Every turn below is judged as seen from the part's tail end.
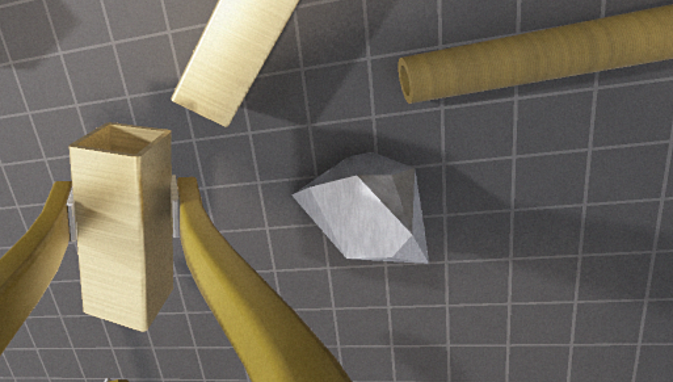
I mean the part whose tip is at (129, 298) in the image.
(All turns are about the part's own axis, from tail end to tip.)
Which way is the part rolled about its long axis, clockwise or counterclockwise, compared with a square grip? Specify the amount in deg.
26° clockwise
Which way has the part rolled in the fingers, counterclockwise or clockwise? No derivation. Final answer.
Clockwise
